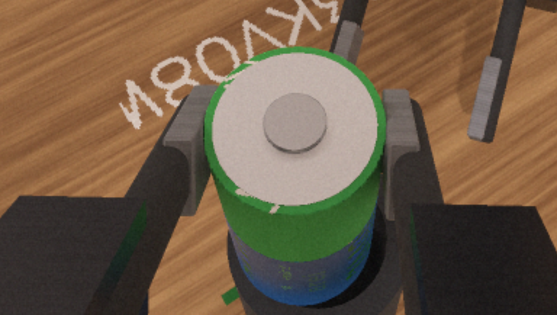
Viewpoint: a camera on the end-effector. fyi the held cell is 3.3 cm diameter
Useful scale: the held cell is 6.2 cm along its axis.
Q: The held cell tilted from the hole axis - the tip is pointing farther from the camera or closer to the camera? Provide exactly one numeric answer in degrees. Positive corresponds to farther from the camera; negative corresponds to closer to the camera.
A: 0
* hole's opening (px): (319, 237)
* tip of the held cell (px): (303, 233)
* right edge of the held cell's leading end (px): (370, 228)
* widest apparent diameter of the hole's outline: 137 px
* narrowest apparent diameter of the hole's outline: 134 px
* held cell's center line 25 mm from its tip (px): (300, 196)
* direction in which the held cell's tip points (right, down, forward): [-0.03, 0.60, 0.80]
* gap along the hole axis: 0.0036 m
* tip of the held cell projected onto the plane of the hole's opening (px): (304, 238)
